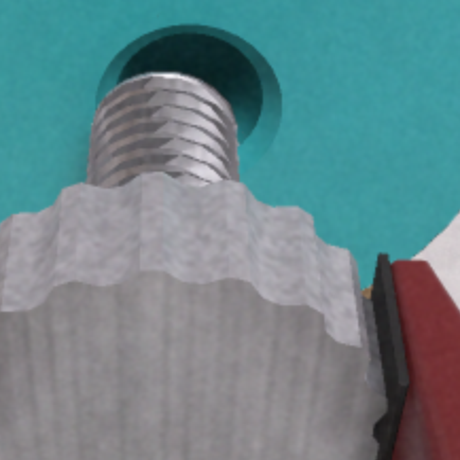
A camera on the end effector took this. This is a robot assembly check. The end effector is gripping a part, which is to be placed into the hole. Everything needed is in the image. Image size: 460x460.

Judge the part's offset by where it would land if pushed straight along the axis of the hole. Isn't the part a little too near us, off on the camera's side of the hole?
No
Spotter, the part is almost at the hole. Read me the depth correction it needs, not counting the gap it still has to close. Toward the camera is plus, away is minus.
+1 mm
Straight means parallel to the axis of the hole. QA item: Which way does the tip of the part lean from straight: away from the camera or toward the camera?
The tip leans 5.3° toward the camera.
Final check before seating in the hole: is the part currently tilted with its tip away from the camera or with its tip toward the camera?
It is tilted with its tip 5.3° toward the camera.
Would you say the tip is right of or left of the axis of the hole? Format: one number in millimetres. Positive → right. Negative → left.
-3
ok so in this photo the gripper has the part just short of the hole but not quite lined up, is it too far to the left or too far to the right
too far to the left
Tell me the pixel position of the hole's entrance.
[188, 110]
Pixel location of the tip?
[163, 129]
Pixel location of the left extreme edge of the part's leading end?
[96, 130]
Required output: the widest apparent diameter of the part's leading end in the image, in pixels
134 px
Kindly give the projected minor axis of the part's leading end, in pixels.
109 px
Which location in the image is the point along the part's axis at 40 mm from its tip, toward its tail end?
[160, 414]
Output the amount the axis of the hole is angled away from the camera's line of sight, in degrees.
31.0°
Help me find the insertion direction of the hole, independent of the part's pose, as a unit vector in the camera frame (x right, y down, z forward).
[0.01, -0.69, 0.73]
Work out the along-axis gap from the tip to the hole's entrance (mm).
2 mm
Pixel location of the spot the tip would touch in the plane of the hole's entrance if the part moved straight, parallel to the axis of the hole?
[163, 121]
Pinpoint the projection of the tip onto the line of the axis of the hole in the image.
[188, 119]
